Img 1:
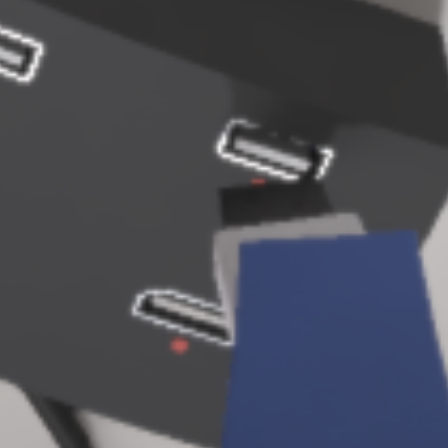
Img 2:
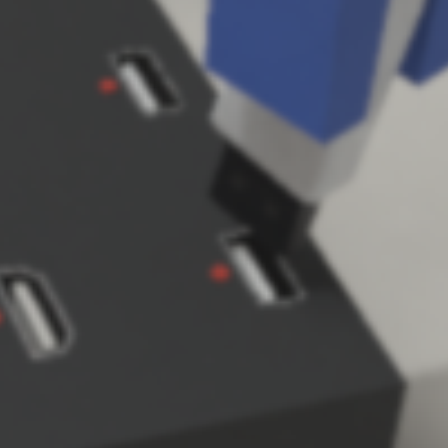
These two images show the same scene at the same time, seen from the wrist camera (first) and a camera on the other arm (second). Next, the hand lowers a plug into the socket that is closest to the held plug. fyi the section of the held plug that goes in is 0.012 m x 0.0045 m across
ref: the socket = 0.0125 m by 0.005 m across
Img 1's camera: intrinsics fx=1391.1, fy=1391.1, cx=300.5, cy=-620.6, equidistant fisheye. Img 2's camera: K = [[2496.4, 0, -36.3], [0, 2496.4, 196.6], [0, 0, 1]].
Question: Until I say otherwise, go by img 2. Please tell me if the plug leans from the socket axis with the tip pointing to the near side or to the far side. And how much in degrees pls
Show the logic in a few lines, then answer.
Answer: If it were straight, the plug would be seen about 50° from end-on
It's seen about 45° from end-on
Its back end leans 50 - 45 = 5° to the near side, so its tip points to the far side
=> Far side, 5°
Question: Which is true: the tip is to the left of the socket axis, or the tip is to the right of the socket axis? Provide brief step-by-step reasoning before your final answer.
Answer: Tip at (255, 220), socket at (261, 267)
Gap along the axis ≈ 7.8 mm
Pushed straight in, it lands at (248, 271)
Its miss has a component of 12.4 px left
Scale that way ≈ 8.52 px/mm
Offset = 12.4 / 8.52 = 1.5 mm
=> Left
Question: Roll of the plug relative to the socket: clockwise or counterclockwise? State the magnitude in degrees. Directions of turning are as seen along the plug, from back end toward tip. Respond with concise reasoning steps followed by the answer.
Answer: Across its tip, its midline runs from (219, 189) to (293, 253)
Matched to the socket, that would run from (237, 183) to (275, 259)
So it's rolled about 25° counterclockwise
=> Counterclockwise, 25°
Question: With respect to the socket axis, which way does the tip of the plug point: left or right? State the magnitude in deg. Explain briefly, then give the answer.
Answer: Tip at (255, 220)
10 mm back along its center line: (277, 162)
If it were straight, that would be at (265, 153)
The difference has a component of 12.5 px right
At about 8.89 px/mm, that's 12.5 / 8.89 = 1.4 mm
Its back end leans asin(1.4 / 10) = 8° that way, so its tip points left
=> Left, 8°
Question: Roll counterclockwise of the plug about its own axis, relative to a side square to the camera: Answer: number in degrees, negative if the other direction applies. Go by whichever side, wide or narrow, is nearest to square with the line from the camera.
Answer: -28
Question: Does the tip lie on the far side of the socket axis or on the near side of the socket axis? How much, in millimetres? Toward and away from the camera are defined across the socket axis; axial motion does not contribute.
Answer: Near side, 1.2 mm
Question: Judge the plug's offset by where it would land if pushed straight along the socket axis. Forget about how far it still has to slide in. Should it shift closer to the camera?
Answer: No
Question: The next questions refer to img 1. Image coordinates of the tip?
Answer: (270, 196)
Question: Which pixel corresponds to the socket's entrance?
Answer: (274, 152)
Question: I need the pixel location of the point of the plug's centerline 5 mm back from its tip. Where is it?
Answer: (276, 217)
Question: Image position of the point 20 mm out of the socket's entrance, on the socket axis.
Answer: (271, 238)
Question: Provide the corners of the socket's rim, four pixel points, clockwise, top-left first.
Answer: (233, 120), (329, 152), (314, 183), (219, 151)
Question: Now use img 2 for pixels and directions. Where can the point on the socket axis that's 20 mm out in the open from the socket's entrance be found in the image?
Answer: (282, 134)
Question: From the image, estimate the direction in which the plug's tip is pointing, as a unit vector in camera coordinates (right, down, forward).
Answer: [-0.16, 0.67, 0.73]
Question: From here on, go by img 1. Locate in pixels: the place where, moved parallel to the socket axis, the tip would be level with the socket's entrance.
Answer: (271, 164)
